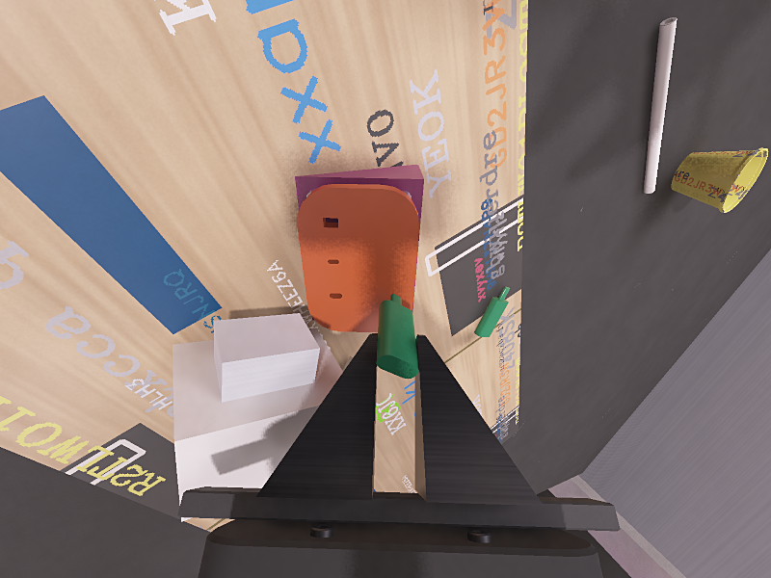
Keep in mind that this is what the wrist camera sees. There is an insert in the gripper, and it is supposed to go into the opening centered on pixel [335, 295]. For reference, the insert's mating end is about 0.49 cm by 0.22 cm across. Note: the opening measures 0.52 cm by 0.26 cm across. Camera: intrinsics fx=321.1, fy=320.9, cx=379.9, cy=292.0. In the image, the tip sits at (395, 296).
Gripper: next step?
Tilt the insert's rear end 2° closer to the camera, pivoting on its tip. Twist it 29° counterclockwise, as seen from its rear end. Shift the insert 24.2 mm left and 3.8 mm farther from the camera. Then push it straight in.
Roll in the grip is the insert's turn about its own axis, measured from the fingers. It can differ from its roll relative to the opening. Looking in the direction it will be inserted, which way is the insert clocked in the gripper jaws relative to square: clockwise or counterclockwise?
Clockwise
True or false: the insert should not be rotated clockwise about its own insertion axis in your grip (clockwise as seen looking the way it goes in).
True
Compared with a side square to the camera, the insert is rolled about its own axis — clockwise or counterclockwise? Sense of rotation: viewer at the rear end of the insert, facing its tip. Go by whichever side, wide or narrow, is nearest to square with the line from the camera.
clockwise
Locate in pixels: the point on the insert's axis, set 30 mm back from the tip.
(397, 349)
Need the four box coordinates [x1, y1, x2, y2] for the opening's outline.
[329, 293, 342, 298]
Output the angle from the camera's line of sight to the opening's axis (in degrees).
34°
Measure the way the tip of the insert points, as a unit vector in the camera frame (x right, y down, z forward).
[0.02, -0.57, 0.82]
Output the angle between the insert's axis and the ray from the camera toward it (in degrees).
35°
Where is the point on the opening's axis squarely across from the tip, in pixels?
(335, 297)
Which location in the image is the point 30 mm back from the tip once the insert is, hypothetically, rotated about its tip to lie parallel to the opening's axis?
(397, 347)
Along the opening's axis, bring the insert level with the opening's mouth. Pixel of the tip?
(395, 294)
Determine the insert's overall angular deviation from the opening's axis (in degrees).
2°
